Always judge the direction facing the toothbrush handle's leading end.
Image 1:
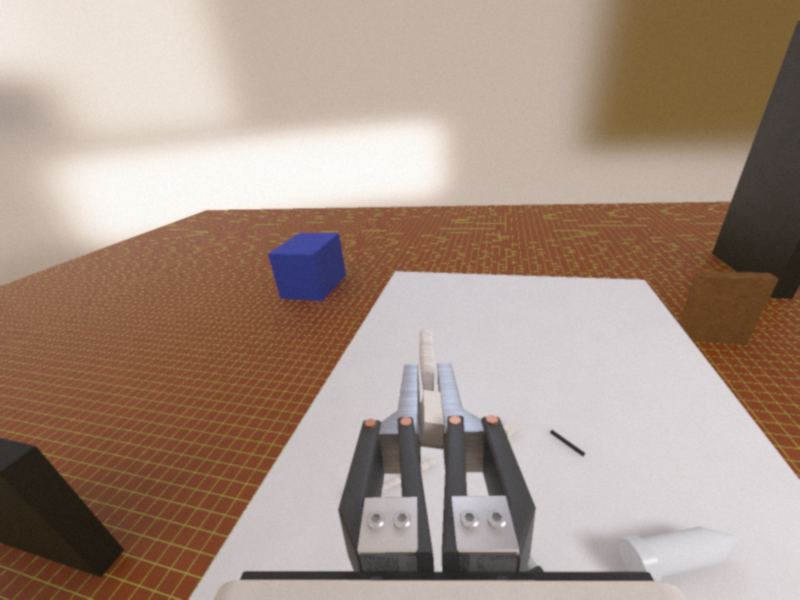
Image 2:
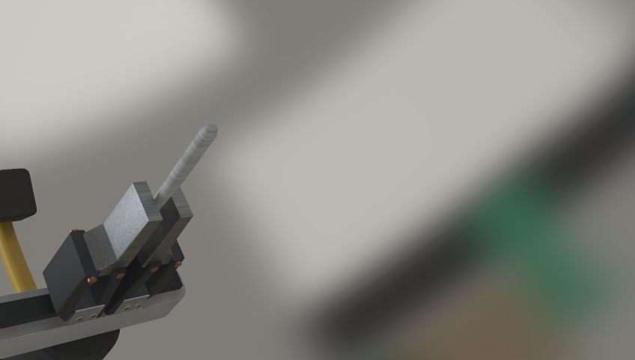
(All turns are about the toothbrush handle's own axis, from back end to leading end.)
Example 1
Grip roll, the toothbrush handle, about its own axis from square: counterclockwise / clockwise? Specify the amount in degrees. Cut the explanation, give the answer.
12° counterclockwise

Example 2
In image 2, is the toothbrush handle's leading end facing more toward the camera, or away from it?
toward

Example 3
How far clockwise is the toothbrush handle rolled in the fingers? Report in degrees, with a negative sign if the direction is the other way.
-12
